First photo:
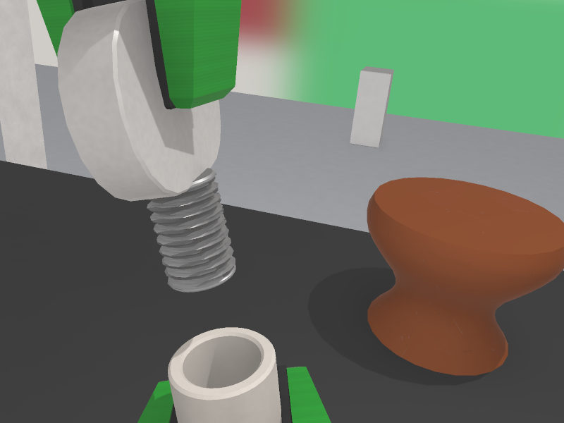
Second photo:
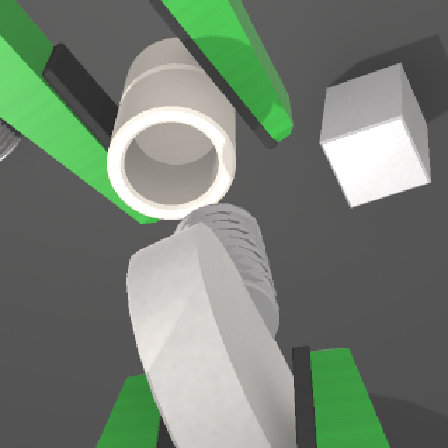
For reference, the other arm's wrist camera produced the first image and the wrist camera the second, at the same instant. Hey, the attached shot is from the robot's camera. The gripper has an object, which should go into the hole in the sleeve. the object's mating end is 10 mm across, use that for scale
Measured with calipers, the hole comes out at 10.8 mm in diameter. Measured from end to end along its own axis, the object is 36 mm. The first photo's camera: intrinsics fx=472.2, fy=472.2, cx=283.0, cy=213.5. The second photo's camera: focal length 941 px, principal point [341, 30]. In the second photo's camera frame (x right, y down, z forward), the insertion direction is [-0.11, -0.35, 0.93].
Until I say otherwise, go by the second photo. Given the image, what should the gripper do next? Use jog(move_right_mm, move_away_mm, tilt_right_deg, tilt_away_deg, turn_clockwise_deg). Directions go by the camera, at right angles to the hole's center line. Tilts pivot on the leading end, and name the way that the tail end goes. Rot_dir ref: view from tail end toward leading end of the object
jog(-5.5, -3.7, -5, 1, 0)
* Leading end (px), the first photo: [203, 275]
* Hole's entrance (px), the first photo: [221, 357]
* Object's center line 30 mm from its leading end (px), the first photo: [148, 56]
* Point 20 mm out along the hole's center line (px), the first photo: [201, 224]
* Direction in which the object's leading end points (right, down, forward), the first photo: [0.16, 0.93, 0.34]
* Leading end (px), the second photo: [216, 241]
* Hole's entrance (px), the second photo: [171, 166]
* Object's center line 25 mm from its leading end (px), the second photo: [241, 401]
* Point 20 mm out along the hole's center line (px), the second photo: [159, 266]
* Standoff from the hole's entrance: 9 mm
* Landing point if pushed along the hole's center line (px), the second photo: [217, 196]
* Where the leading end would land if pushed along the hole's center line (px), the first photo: [212, 331]
